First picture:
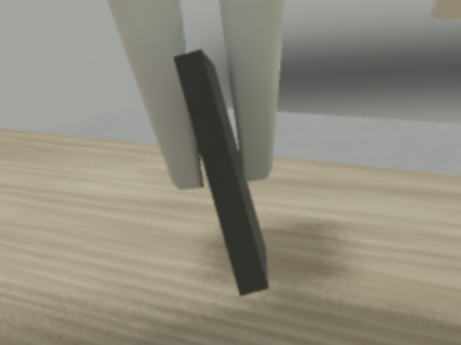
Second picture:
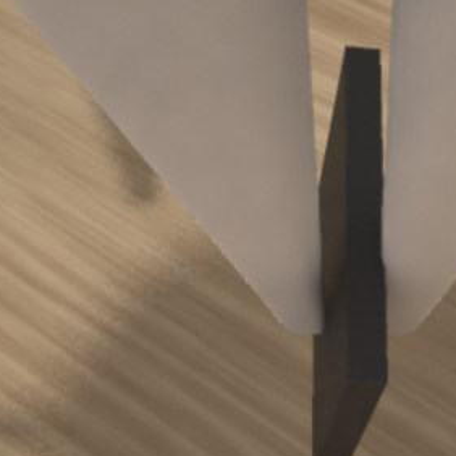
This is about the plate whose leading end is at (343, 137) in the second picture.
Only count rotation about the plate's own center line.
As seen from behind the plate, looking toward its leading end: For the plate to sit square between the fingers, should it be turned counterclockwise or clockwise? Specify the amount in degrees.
Counterclockwise, 8.2°
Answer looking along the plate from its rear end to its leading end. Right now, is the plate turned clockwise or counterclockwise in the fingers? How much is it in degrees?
Clockwise, 8.2°
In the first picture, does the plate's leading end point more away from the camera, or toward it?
Toward
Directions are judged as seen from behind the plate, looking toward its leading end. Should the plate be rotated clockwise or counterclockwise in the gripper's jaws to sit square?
Counterclockwise
